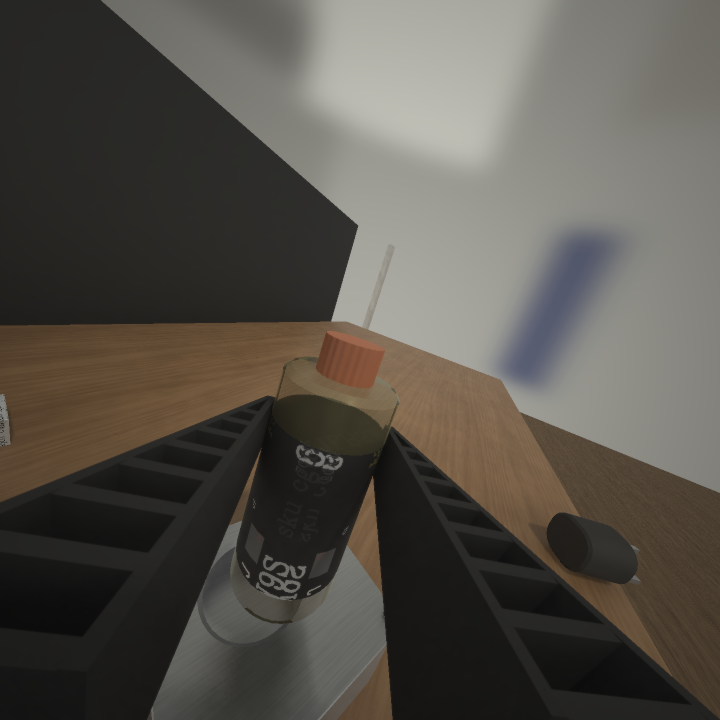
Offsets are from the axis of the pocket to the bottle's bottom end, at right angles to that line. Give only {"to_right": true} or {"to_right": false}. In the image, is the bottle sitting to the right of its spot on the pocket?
{"to_right": true}
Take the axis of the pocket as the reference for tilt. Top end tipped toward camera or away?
away
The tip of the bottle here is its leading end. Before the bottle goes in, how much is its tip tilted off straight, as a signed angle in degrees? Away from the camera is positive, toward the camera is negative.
-4°
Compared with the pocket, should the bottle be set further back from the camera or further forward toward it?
Further back
